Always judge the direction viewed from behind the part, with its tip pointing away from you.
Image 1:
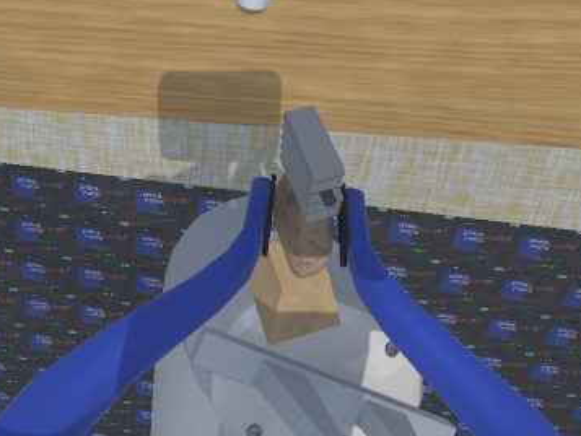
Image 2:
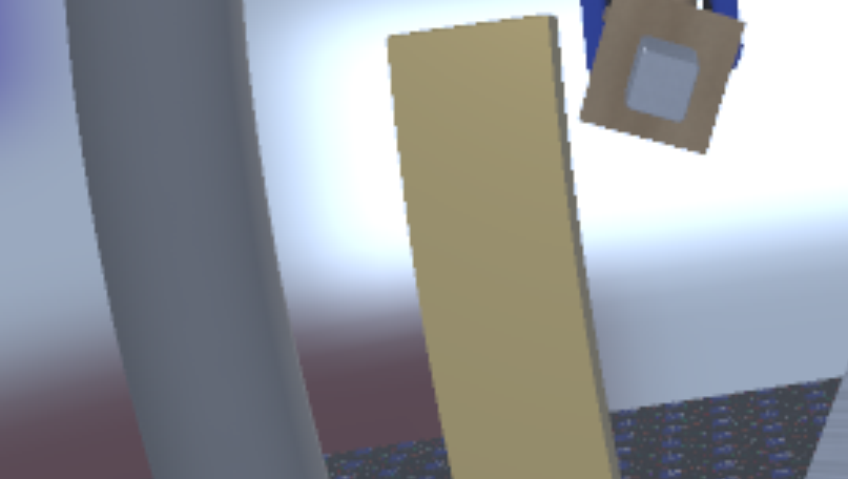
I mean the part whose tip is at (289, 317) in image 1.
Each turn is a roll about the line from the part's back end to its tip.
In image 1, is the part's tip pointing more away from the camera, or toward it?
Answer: away
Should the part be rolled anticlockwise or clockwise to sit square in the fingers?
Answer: clockwise
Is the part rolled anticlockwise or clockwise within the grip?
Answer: anticlockwise
